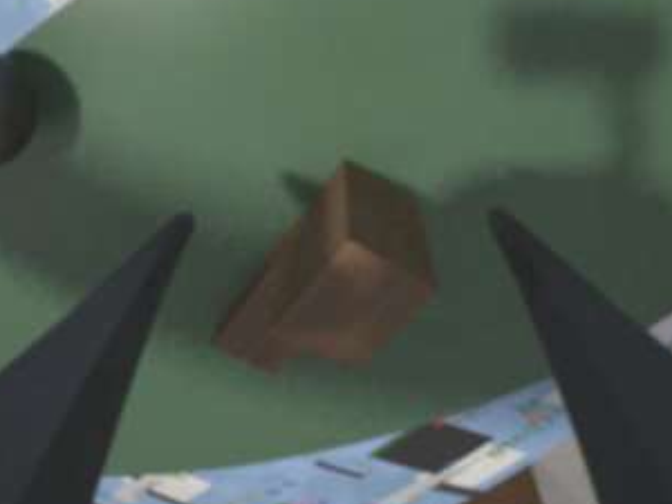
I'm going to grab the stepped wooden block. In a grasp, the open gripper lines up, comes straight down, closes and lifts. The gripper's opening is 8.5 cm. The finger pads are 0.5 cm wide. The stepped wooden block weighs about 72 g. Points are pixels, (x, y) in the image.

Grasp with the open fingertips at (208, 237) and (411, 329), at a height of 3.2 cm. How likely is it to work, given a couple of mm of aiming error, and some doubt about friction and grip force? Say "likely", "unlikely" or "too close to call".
likely
